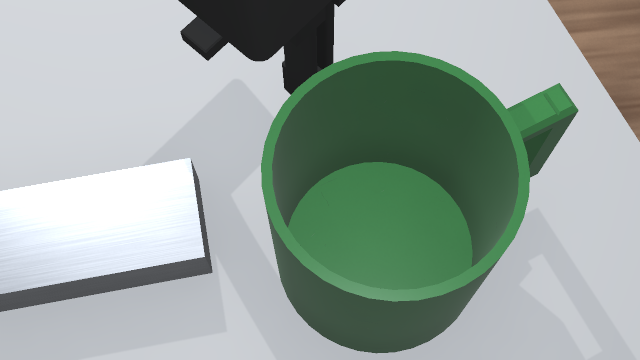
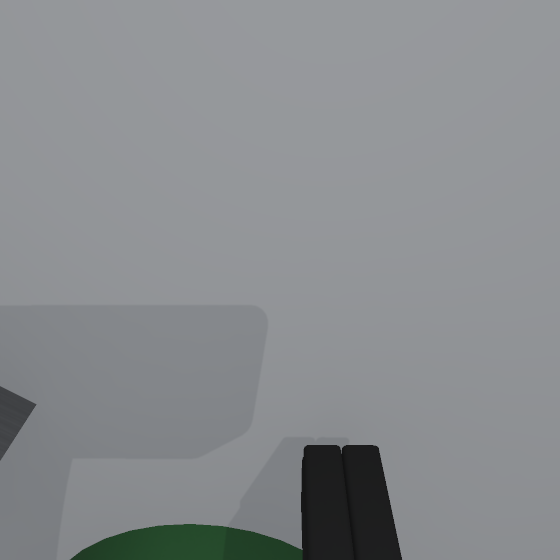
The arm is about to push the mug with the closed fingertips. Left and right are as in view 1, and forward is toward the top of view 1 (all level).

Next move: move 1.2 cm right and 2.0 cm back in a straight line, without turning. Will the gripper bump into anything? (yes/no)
yes
